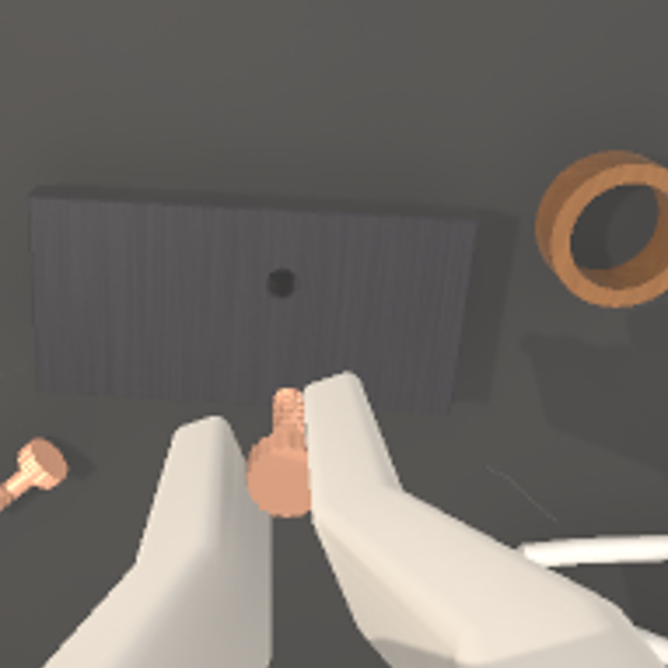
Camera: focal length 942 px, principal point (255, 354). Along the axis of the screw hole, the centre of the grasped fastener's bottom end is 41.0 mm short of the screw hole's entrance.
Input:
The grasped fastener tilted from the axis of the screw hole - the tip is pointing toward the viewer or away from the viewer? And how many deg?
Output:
Toward, 2°
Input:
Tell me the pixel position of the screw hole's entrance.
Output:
(282, 284)
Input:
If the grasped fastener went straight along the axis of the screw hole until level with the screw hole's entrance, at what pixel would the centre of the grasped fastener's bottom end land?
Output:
(286, 294)
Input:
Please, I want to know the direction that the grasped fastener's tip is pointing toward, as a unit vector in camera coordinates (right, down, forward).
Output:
[0.04, -0.43, 0.90]
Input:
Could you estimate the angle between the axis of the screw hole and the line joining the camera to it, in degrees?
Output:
19°
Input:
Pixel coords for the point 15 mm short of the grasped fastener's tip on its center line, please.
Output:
(287, 460)
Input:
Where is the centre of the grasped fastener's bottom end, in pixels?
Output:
(288, 400)
